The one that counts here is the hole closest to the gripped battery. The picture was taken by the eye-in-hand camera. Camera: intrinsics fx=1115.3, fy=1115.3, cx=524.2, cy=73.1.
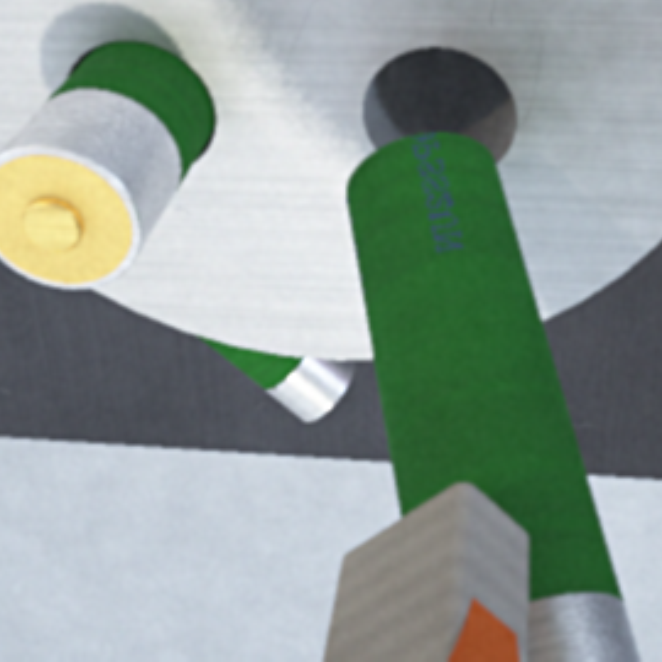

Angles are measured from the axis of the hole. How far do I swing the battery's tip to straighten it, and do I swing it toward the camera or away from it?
17°, away from the camera
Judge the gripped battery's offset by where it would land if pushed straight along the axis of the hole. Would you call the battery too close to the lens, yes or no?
No
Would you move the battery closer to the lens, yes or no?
Yes
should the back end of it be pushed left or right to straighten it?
left
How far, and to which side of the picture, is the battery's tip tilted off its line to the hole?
21° to the left
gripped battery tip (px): x=421, y=180
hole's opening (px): x=439, y=117
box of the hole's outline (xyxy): [362, 47, 516, 183]
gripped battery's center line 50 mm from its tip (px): x=521, y=613
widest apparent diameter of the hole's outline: 156 px
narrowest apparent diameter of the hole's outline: 134 px
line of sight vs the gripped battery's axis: 53°
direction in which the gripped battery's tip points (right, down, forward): [-0.24, -0.72, 0.65]
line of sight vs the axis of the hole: 30°
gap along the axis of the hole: 9 mm
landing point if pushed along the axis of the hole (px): x=431, y=142
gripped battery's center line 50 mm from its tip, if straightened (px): x=336, y=516
